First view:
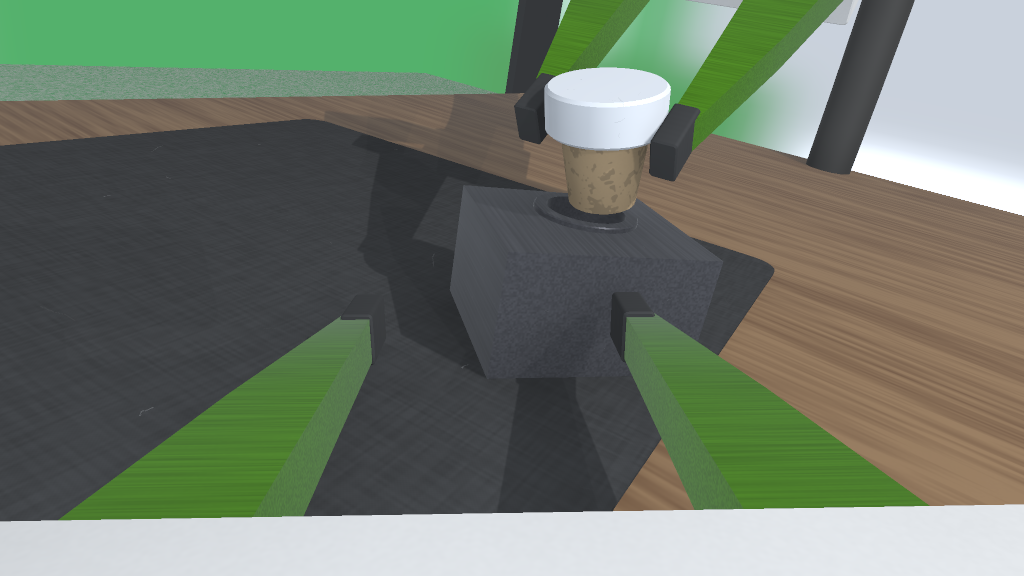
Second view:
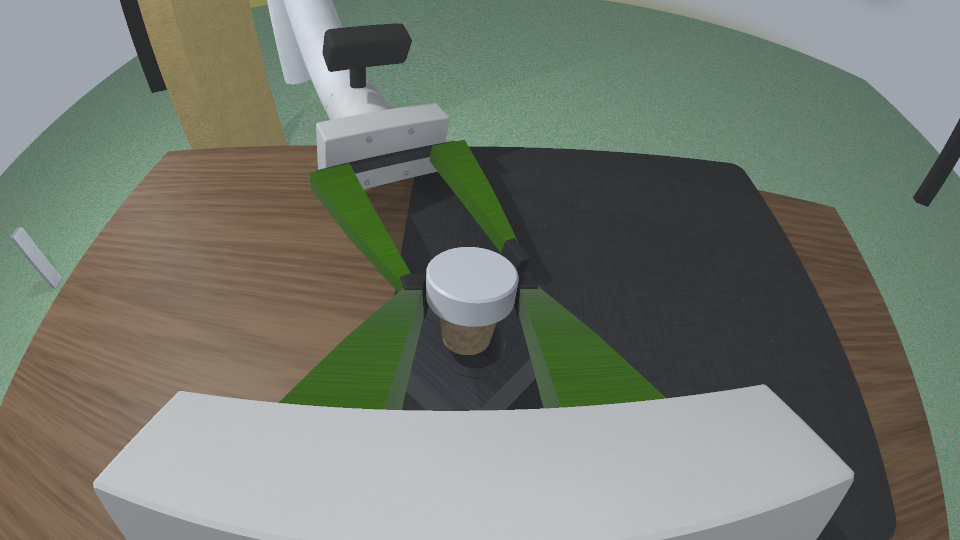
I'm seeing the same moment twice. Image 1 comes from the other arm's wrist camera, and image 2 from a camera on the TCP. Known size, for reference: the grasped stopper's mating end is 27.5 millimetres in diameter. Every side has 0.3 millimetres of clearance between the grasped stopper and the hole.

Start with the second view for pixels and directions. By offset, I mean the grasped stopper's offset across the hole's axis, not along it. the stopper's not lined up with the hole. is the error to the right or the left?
to the left
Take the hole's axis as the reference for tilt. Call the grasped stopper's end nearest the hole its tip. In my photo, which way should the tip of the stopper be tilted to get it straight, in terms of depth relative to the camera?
Away from the camera
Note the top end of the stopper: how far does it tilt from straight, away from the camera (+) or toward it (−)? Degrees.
14°
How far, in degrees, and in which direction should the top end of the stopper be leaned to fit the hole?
5° to the left
